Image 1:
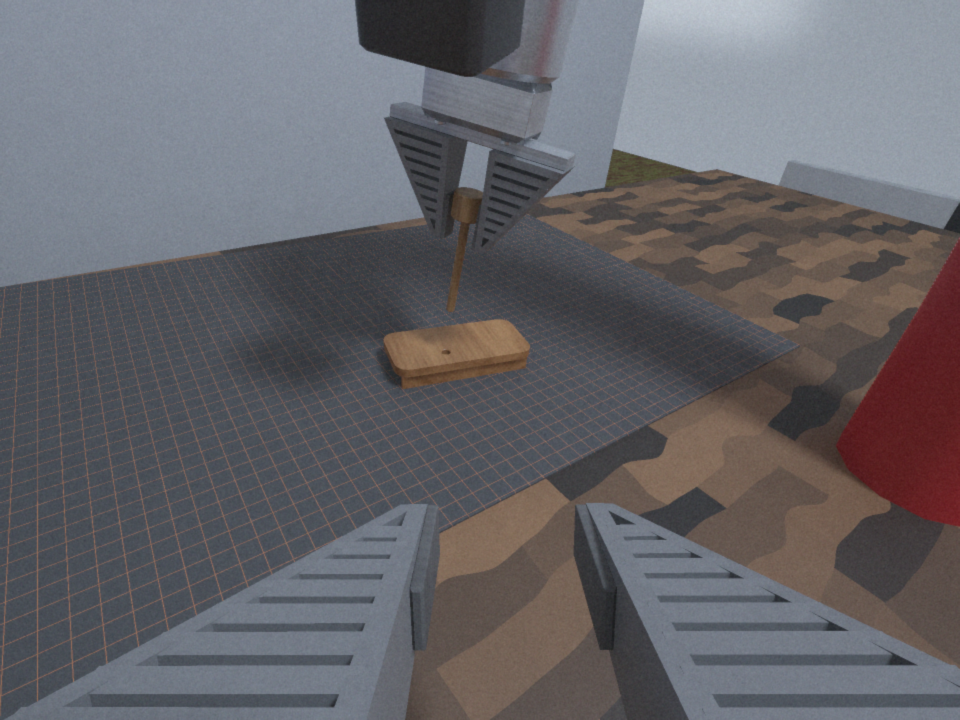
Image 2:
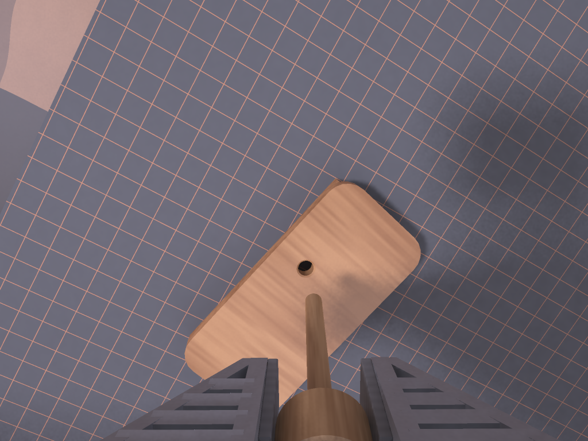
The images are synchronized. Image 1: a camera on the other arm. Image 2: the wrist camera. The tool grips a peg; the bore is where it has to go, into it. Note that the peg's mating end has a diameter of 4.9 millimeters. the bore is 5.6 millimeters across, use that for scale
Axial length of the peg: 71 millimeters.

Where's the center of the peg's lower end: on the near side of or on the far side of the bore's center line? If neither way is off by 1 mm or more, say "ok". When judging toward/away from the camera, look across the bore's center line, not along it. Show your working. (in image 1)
Image 1: tip at [450, 310], bore at [445, 351]
Image 2: tip at [313, 300], bore at [306, 268]
Let g be the gap along the axis, d the offset away from image 1's camera, and s the offset to the right in image 1
s ≈ 1.2 mm
In image 1 it looks 24.5 mm out along the axis: 0.84 g + 0.55 d = 24.5
In image 2 it looks 9.4 mm out along the axis: 0.35 g + 0.93 d + 0.1 s = 9.4
Solving: g = 30.0 mm, d = -1.3 mm
Answer: Near side

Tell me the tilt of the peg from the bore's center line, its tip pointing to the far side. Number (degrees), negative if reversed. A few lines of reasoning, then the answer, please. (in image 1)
If it were straight, the peg would be seen about 62° from end-on
It's seen about 59° from end-on
Its tail end leans 62 - 59 = 3° to the near side, so its tip points to the far side
Answer: 3

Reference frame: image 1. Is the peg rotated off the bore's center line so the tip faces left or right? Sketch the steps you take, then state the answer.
Tip at [450, 310]
50 mm back along its center line: [463, 231]
If it were straight, that would be at [454, 228]
The difference has a component of 9.6 px right
At about 1.87 px/mm, that's 9.6 / 1.87 = 5.1 mm
Its tail end leans asin(5.1 / 50) = 6° that way, so its tip points left
Answer: Left
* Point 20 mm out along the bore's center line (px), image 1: [447, 324]
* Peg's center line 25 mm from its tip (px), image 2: [316, 340]
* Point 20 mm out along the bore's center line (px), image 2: [313, 289]
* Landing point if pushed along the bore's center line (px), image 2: [301, 267]
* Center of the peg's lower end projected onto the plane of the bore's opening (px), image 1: [447, 352]

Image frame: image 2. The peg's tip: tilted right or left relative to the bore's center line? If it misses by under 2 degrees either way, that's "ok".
Right
